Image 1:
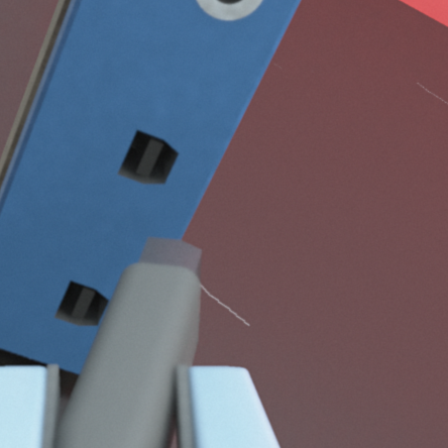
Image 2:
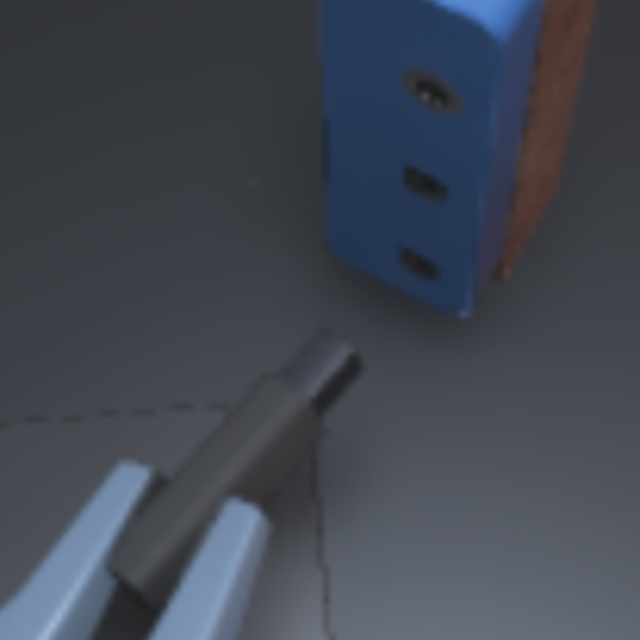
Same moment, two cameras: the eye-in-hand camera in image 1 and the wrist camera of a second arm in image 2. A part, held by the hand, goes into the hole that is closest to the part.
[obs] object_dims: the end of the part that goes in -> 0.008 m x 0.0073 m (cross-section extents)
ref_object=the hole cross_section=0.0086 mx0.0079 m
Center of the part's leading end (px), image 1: x=174, y=265
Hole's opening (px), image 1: x=149, y=160
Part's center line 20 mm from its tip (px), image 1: x=149, y=341
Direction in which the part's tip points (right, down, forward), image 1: [0.20, -0.50, 0.84]
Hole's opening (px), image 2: x=424, y=186
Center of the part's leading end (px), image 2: x=344, y=349
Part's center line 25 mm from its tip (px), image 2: x=244, y=462
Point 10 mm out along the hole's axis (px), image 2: x=396, y=232
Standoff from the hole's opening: 33.7 mm
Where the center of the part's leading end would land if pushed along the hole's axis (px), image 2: x=441, y=187
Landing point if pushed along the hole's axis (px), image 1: x=171, y=155

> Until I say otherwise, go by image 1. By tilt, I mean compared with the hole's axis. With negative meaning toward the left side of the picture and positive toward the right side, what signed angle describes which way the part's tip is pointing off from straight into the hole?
+9°

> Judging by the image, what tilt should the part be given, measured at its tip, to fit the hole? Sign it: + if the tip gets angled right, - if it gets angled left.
-9°

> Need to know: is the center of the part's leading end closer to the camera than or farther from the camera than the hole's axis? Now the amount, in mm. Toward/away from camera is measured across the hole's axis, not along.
0.8 mm closer

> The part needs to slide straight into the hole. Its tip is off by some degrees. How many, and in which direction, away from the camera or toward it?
4 degrees, away from the camera.

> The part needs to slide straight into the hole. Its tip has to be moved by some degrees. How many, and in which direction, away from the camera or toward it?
4 degrees, toward the camera.

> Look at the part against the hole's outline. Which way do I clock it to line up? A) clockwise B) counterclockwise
A

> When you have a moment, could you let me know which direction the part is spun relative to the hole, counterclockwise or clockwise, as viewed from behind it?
Counterclockwise
